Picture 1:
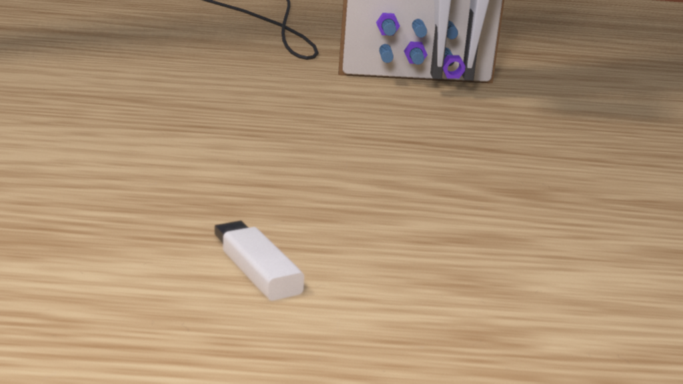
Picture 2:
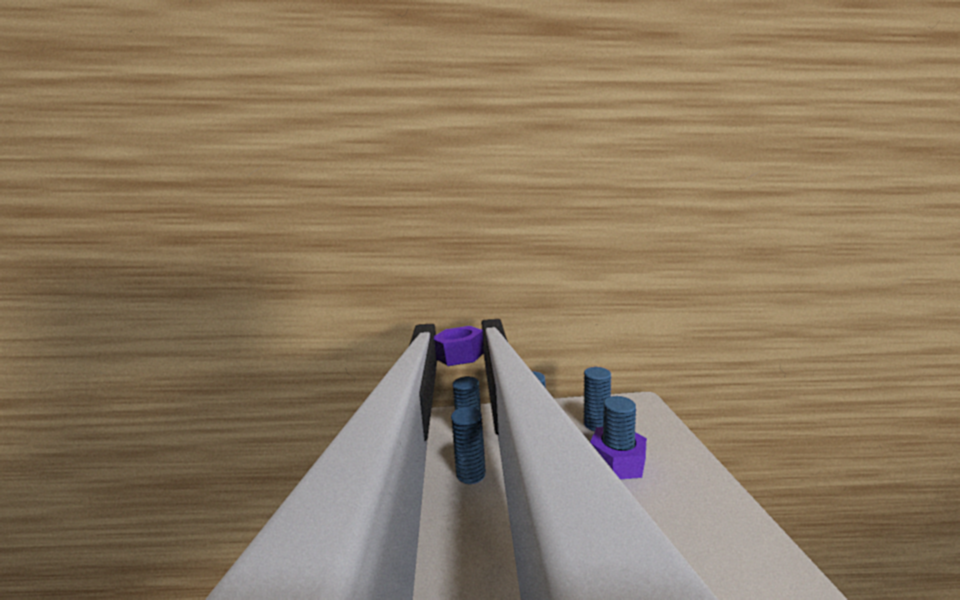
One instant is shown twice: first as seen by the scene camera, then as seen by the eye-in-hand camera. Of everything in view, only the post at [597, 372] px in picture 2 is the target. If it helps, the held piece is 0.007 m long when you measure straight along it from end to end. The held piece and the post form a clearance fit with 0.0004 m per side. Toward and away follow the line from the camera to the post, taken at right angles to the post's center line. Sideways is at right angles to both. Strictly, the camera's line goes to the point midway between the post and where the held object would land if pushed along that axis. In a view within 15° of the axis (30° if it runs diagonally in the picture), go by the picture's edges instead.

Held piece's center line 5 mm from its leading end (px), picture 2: (458, 340)
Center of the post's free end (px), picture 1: (387, 57)
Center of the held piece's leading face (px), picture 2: (461, 356)
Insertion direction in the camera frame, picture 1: [-0.04, -0.41, 0.91]
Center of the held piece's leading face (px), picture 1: (451, 64)
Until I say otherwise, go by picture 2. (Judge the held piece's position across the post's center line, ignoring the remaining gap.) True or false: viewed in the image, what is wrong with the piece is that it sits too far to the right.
False
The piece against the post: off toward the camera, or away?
toward the camera
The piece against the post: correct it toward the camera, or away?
away
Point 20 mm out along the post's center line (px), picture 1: (390, 66)
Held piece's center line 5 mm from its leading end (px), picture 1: (453, 67)
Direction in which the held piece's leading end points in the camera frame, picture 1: [-0.12, -0.46, 0.88]
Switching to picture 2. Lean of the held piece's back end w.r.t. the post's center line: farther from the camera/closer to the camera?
Farther
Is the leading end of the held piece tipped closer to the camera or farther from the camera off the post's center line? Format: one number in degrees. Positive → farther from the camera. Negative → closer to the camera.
-3
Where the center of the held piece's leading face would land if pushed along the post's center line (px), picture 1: (450, 61)
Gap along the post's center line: 8 mm
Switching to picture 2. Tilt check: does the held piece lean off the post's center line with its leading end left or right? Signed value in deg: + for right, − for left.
5
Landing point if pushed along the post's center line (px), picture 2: (462, 381)
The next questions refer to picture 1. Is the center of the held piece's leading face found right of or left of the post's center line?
Right
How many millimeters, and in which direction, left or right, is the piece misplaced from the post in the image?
35 mm, right
